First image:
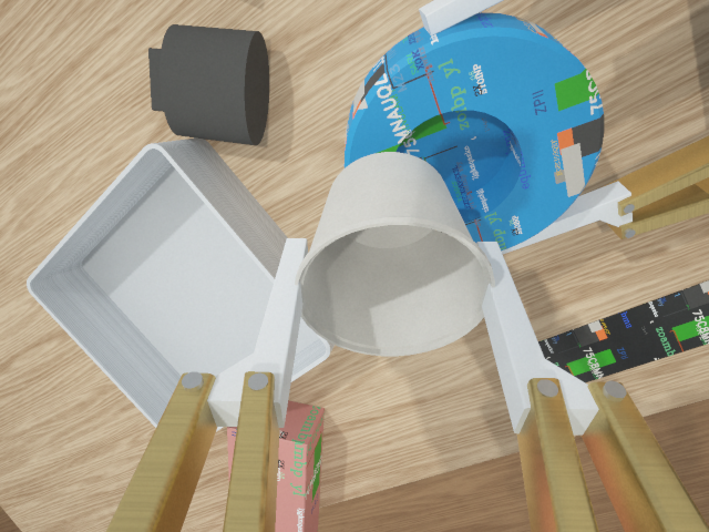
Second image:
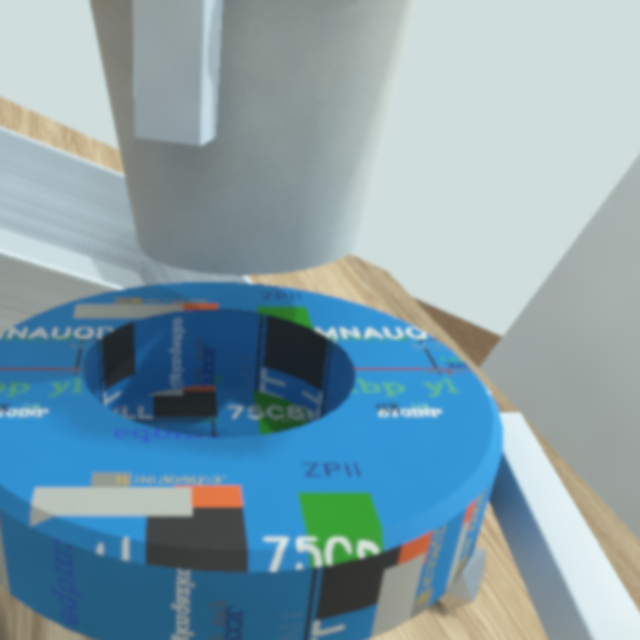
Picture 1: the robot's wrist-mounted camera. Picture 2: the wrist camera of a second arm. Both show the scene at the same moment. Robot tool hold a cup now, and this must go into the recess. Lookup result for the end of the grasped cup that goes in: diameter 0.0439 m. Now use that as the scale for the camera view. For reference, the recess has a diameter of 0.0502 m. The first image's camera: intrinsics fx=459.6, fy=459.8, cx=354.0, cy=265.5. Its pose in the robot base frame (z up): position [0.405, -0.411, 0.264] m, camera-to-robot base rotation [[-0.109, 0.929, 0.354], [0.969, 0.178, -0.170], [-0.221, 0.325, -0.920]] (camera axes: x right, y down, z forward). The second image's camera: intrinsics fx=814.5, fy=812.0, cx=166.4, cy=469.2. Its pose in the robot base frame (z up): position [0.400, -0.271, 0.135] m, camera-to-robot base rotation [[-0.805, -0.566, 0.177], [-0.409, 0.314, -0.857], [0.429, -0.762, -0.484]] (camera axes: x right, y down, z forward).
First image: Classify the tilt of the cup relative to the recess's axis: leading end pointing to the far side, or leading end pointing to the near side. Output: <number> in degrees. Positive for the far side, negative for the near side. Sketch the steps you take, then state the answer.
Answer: Leading end at [387, 204]
30 mm back along its center line: [391, 261]
If it were straight, that would be at [391, 258]
The difference has a component of 3.0 px to the far side
At about 2.35 px/mm, that's 3.0 / 2.35 = 1.3 mm
Its tail end leans asin(1.3 / 30) = 2° that way, so its leading end points to the near side
=> -2

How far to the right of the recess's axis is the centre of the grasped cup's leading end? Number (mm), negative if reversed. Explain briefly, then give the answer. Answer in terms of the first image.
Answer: Leading end at [387, 204], recess at [454, 172]
Gap along the axis ≈ 15.3 mm
Pushed straight in, it lands at [386, 182]
Its miss has a component of 69.6 px left
Scale that way ≈ 2.61 px/mm
Offset = 69.6 / 2.61 = 26.7 mm
=> -26.7

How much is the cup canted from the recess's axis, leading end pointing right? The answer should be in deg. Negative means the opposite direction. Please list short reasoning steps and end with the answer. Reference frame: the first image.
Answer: Leading end at [387, 204]
30 mm back along its center line: [391, 261]
If it were straight, that would be at [391, 258]
The difference has a component of 1.3 px left
At about 3.11 px/mm, that's 1.3 / 3.11 = 0.4 mm
Its tail end leans asin(0.4 / 30) = 1° that way, so its leading end points right
=> 1

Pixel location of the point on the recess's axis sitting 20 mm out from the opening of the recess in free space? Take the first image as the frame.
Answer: [463, 202]

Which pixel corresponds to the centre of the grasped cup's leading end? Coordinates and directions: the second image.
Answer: [247, 236]

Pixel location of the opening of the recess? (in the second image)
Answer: [217, 364]

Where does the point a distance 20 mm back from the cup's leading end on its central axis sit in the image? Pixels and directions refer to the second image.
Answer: [248, 130]

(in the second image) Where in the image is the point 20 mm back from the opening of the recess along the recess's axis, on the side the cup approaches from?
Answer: [222, 260]

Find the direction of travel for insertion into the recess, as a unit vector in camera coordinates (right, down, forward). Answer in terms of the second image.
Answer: [0.00, 0.82, 0.57]

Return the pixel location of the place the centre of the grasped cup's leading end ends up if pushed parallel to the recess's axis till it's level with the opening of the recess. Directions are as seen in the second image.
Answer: [242, 307]
